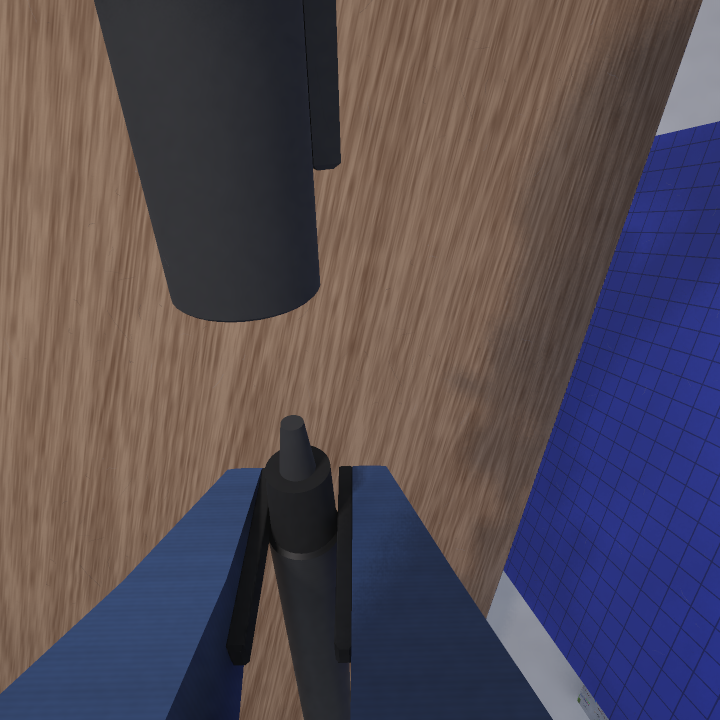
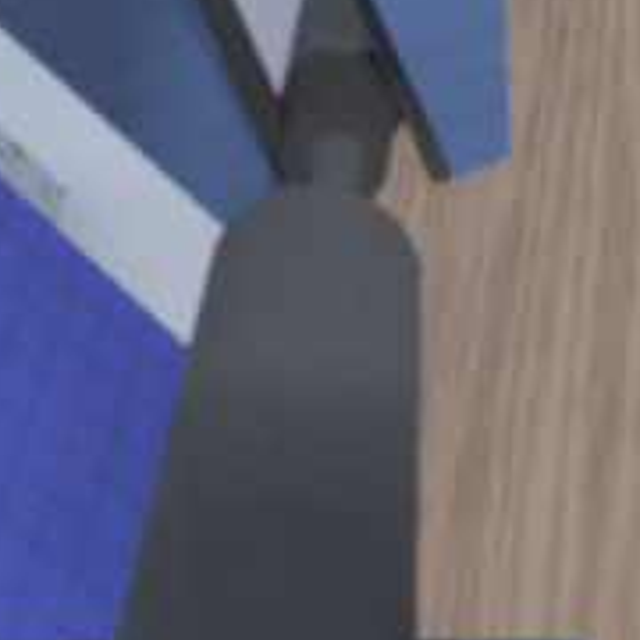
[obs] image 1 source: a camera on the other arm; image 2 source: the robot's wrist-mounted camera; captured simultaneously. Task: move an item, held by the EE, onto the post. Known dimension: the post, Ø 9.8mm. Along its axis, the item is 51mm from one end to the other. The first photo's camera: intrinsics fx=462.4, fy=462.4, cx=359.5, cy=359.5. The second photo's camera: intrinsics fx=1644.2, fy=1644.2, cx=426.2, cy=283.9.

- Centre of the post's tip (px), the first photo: [292, 422]
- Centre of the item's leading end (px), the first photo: [247, 289]
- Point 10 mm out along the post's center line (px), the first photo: [283, 355]
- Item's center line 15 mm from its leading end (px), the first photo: [219, 108]
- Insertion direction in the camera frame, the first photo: [0.01, 0.83, 0.55]
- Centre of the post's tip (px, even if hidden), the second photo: [329, 204]
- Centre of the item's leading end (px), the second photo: [316, 278]
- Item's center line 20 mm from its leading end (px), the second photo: [292, 454]
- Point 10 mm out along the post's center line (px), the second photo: [321, 265]
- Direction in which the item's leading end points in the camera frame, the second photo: [0.00, -0.48, 0.88]
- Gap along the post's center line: 20.0 mm
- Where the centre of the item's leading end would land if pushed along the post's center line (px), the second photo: [332, 152]
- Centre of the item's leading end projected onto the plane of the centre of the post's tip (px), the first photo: [272, 444]
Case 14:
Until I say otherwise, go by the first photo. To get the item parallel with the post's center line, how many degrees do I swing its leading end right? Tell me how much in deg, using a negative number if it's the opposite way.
0
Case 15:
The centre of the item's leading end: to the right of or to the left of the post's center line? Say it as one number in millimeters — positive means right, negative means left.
-2.7
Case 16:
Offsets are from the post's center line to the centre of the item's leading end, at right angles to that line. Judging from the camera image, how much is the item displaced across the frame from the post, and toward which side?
2.7 mm toward the left
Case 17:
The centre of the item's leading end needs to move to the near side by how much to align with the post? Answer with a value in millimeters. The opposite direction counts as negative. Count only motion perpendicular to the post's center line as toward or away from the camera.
-3.4
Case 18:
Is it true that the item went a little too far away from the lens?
No
